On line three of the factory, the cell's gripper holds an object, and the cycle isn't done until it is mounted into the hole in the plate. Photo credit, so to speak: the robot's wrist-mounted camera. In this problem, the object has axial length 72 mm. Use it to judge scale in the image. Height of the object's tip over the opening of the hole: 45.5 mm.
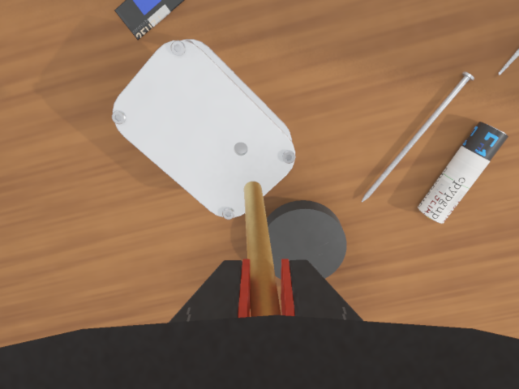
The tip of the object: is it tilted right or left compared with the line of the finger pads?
Left
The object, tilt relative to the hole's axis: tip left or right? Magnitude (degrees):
Left, 4 deg
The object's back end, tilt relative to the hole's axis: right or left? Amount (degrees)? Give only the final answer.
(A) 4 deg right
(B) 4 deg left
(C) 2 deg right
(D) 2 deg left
A
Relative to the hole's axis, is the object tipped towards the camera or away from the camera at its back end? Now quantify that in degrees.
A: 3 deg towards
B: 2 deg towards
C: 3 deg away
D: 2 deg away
C
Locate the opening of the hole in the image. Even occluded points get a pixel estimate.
[240, 148]
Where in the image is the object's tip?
[252, 188]
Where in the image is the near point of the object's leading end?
[253, 181]
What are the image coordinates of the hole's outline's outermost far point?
[239, 155]
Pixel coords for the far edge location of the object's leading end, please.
[251, 194]
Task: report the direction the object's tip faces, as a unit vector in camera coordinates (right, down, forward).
[-0.06, -0.44, 0.90]
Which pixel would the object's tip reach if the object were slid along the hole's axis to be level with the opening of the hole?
[255, 149]
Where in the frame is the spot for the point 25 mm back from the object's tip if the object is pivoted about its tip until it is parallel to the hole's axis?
[250, 223]
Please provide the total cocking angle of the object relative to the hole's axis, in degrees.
5 deg
